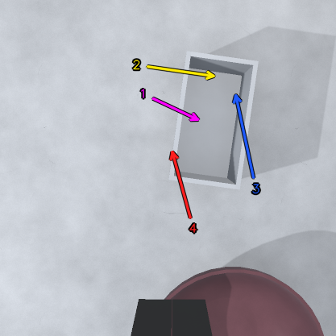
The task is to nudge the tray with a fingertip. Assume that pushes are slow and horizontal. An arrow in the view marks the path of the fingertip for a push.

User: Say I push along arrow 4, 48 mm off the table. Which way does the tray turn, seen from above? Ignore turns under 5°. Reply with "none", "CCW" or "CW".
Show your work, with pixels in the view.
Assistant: The push goes from [190, 217] to [172, 152].
In the view, it goes mostly up.
The center of mass is at [209, 122].
The push's line passes left of the center of mass.
Pushing up, left of the center of mass, turns it clockwise.
Answer: CW
